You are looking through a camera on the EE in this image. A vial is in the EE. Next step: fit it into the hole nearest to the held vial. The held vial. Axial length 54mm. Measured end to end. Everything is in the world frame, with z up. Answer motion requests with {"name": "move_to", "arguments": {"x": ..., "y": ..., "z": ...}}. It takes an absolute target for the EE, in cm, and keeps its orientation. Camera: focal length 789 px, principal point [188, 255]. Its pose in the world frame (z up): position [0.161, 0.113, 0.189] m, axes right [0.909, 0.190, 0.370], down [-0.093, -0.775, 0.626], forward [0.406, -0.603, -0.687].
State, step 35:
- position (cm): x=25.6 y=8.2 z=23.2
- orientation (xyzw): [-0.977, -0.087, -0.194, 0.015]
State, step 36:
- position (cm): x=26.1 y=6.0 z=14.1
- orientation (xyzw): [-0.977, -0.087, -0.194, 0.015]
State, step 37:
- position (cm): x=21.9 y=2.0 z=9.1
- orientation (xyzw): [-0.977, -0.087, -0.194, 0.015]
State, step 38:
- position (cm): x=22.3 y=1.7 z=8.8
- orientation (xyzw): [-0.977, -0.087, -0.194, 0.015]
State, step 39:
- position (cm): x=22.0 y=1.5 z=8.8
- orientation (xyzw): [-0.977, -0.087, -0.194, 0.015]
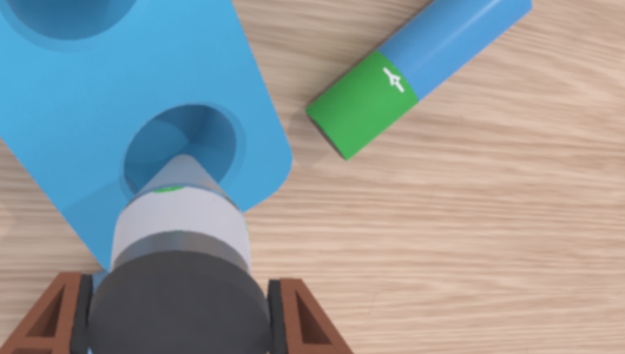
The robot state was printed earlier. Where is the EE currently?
x=22.0 y=1.5 z=8.8
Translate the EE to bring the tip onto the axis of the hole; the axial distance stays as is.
{"name": "move_to", "arguments": {"x": 22.9, "y": 0.5, "z": 8.8}}
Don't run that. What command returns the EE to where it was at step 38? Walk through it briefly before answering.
Now at x=22.0 y=1.5 z=8.8
Move by x=0.3 y=0.2 z=0.0
x: 22.0 + 0.3 = 22.3
y: 1.5 + 0.2 = 1.7
z: 8.8 + 0.0 = 8.8
Final answer: {"name": "move_to", "arguments": {"x": 22.3, "y": 1.7, "z": 8.8}}
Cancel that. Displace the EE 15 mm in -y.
{"name": "move_to", "arguments": {"x": 22.0, "y": 0.0, "z": 8.8}}
